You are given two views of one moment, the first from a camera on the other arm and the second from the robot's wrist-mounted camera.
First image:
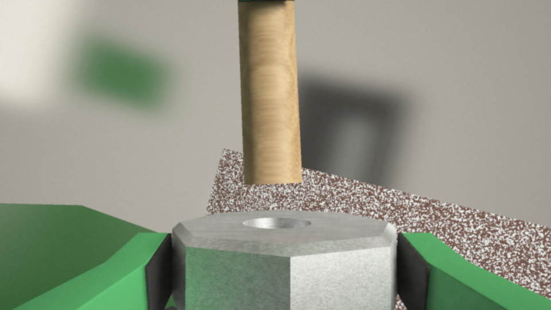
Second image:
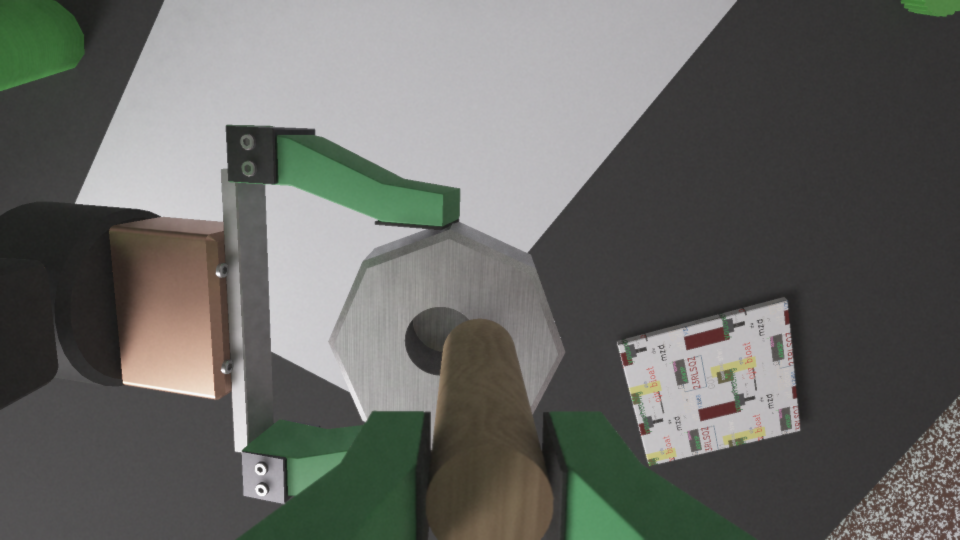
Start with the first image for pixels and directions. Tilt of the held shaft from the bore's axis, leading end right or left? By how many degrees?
2° right

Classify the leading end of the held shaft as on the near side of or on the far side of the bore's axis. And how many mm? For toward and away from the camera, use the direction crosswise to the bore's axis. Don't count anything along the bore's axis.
11.7 mm to the far side

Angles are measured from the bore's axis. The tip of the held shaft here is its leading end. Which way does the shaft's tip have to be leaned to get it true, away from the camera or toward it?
Away

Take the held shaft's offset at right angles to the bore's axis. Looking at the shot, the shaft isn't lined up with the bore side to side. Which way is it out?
Left

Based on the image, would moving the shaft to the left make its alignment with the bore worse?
Yes
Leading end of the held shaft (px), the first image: (273, 183)
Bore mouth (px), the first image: (276, 222)
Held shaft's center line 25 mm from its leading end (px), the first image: (270, 114)
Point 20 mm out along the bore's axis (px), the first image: (276, 160)
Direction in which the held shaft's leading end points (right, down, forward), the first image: [0.04, 1.00, -0.07]
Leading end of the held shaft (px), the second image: (479, 353)
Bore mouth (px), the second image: (441, 341)
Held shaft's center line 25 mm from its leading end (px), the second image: (481, 386)
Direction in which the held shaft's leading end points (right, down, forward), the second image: [-0.01, -0.18, 0.98]
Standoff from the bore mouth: 12.1 mm
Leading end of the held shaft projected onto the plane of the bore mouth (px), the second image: (479, 339)
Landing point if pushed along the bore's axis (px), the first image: (273, 217)

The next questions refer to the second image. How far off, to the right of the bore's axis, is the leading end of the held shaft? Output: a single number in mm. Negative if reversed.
+11.6

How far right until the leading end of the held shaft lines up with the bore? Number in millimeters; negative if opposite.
-11.6
